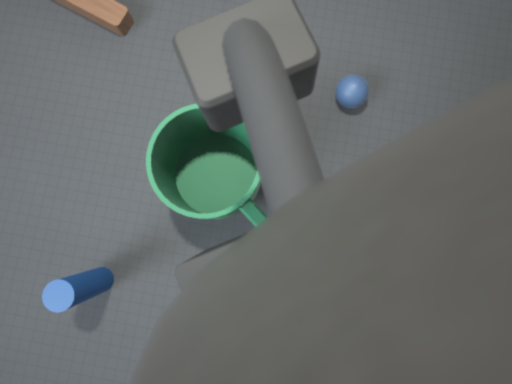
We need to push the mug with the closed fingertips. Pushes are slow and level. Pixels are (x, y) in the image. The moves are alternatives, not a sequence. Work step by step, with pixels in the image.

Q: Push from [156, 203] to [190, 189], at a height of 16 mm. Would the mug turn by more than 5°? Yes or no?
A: Center of mass: [217, 174]
The line of the push goes through the center of mass.
That leaves almost no lever to turn it.
Answer: No

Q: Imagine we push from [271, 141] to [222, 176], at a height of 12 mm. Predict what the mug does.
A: Center of mass: [217, 174]
The line of the push goes through the center of mass.
That leaves almost no lever to turn it.
Answer: It slides along with almost no turn.
